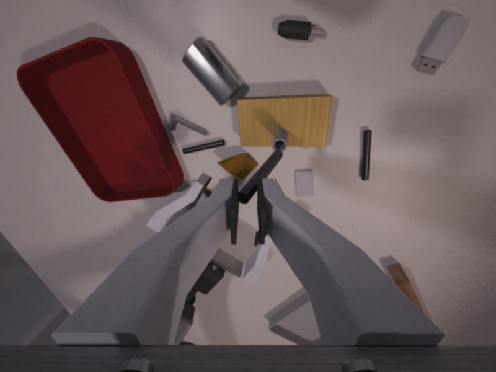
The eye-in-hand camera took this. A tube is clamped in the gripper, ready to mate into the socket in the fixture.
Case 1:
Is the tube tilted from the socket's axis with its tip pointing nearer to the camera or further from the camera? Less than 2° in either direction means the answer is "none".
Nearer
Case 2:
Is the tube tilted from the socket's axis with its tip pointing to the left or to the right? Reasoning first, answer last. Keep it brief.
Tip at [278, 154]
50 mm back along its center line: [244, 195]
If it were straight, that would be at [272, 192]
The difference has a component of 28.1 px to the left
At about 2.06 px/mm, that's 28.1 / 2.06 = 13.6 mm
Its tail end leans asin(13.6 / 50) = 16° that way, so its tip points to the right
Answer: Right
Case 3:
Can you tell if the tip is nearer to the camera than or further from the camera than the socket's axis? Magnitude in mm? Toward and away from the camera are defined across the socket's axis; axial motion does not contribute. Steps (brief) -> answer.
Tip at [278, 154], socket at [279, 145]
Gap along the axis ≈ 28.4 mm
Pushed straight in, it lands at [280, 141]
Its miss has a component of 4.0 px nearer to the camera
Scale that way ≈ 1.2 px/mm
Offset = 4.0 / 1.2 = 3.3 mm
Answer: Nearer, 3.3 mm
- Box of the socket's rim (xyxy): [274, 140, 284, 150]
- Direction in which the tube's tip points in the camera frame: [0.45, -0.53, 0.72]
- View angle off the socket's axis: 18°
